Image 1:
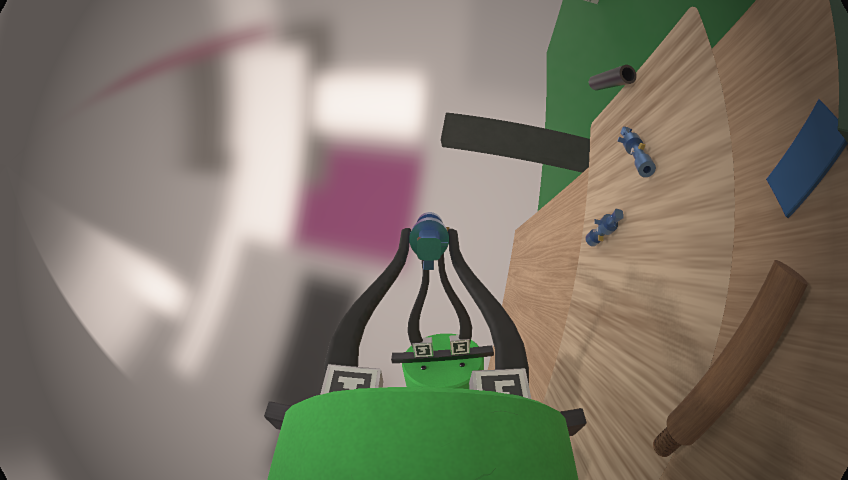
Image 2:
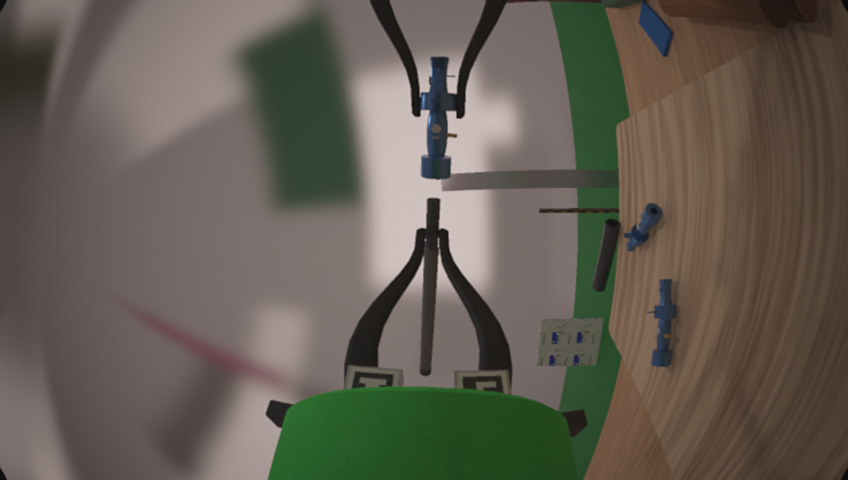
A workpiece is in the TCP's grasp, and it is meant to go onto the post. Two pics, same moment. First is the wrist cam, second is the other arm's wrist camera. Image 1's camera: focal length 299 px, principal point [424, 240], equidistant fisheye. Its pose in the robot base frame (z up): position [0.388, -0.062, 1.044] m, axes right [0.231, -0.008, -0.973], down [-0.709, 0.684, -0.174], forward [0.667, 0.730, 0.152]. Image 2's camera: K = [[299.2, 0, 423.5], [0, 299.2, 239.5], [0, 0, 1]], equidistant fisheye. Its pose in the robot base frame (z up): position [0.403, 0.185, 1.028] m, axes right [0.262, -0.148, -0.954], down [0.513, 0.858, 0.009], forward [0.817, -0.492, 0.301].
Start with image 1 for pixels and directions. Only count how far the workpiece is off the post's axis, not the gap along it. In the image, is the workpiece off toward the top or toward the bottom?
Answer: Top

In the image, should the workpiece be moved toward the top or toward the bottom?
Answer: Bottom
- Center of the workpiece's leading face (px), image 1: [429, 225]
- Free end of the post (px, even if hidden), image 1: [431, 256]
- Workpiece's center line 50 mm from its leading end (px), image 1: [429, 241]
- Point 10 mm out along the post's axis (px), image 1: [432, 259]
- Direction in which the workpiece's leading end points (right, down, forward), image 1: [0.02, -0.20, 0.98]
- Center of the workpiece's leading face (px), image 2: [435, 176]
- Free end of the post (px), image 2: [433, 199]
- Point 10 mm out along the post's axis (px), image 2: [434, 180]
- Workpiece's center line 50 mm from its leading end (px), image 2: [438, 88]
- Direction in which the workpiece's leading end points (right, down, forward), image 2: [-0.03, 0.91, 0.42]
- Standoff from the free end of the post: 7.0 mm
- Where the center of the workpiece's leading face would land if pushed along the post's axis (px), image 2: [435, 188]
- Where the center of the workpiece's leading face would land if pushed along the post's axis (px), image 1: [429, 223]

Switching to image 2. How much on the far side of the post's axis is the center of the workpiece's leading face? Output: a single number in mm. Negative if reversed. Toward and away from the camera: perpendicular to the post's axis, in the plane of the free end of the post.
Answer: 22.2

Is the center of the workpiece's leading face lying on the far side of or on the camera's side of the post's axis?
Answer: Far side
